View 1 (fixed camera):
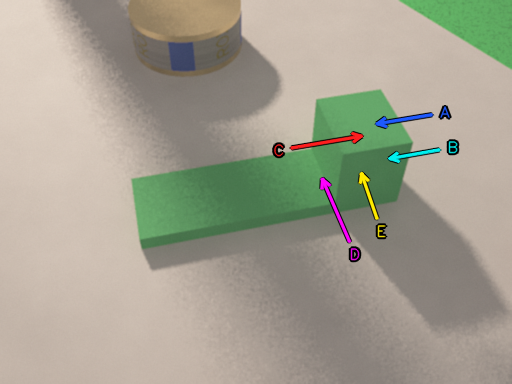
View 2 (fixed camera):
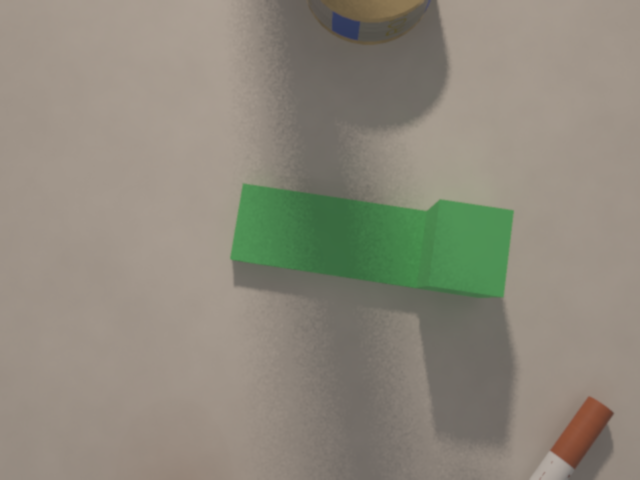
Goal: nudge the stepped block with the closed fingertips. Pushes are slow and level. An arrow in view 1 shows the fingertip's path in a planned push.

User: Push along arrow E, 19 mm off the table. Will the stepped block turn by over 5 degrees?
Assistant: Yes
